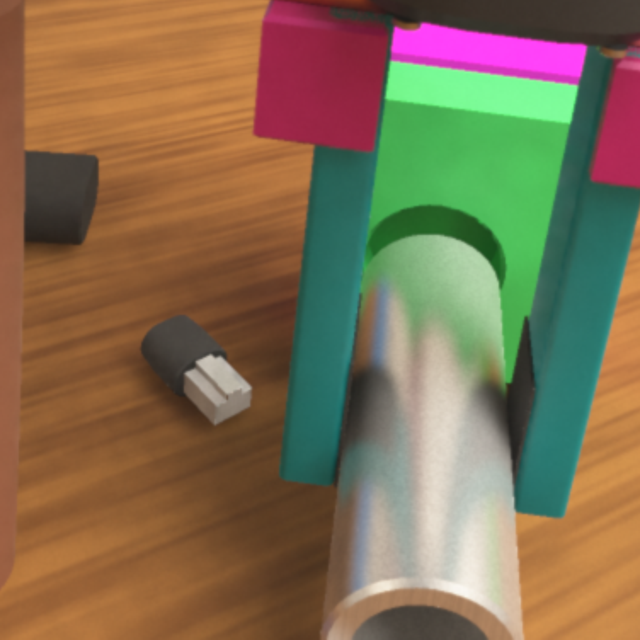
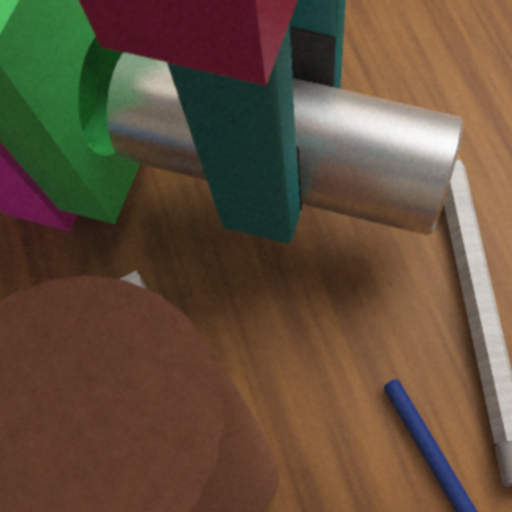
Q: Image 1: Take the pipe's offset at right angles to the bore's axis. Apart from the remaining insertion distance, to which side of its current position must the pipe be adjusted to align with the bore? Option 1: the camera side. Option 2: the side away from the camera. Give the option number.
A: 1
